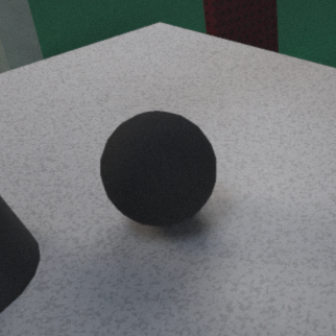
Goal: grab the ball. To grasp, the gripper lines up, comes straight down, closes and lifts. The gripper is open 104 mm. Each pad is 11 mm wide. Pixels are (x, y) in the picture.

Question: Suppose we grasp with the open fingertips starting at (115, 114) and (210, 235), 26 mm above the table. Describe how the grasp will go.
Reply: It's held firmly, and lifts cleanly.
